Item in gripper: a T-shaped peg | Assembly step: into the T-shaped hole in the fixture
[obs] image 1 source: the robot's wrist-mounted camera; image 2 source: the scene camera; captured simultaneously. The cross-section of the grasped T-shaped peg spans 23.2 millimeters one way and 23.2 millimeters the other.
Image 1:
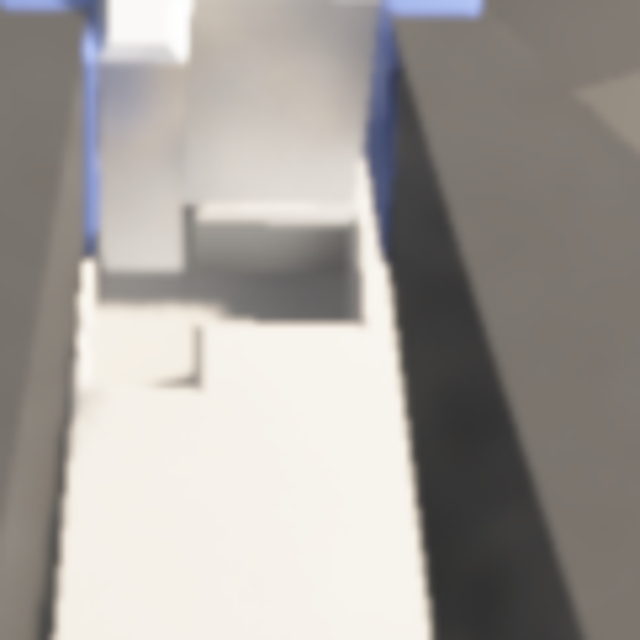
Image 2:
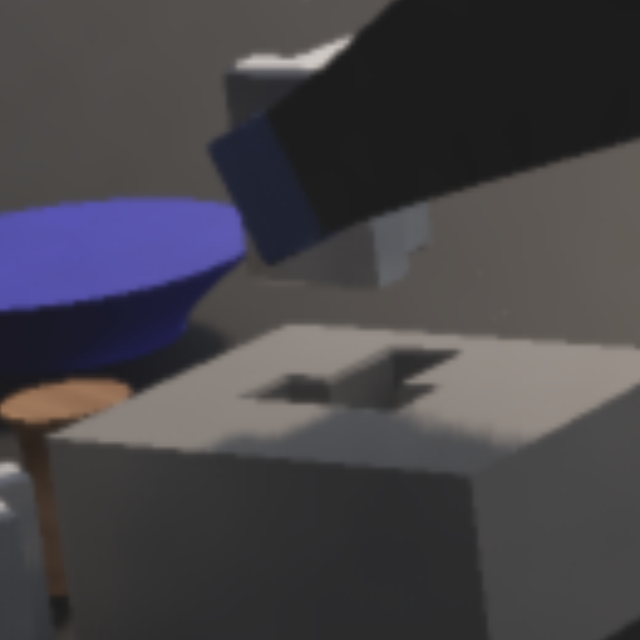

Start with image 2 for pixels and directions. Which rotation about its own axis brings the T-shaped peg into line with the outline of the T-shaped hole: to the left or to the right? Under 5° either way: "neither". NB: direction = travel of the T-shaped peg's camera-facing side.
neither
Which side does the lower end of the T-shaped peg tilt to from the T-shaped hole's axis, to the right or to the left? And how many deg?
0°
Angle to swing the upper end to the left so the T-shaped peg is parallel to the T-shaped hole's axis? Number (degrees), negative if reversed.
0
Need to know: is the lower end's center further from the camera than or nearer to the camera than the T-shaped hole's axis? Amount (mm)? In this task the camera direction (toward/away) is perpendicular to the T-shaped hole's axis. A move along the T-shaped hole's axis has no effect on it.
0 mm
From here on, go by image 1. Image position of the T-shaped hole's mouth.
[221, 265]
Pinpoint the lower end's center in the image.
[230, 172]
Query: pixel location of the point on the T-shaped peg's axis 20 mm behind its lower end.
[235, 39]
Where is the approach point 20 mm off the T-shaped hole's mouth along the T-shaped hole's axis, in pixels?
[226, 146]
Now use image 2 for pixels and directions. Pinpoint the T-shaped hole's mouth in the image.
[372, 376]
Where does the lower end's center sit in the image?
[361, 267]
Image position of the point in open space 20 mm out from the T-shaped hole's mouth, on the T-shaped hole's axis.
[355, 243]
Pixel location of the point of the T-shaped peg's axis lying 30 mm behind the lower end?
[337, 66]
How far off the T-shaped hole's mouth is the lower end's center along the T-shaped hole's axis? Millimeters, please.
16 mm
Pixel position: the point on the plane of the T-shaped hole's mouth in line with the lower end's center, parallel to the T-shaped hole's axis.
[374, 375]
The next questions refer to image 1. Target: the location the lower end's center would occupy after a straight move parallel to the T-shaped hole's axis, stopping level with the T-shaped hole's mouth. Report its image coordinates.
[226, 267]
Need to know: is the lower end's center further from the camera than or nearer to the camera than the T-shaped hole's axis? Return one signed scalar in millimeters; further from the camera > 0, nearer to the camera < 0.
0
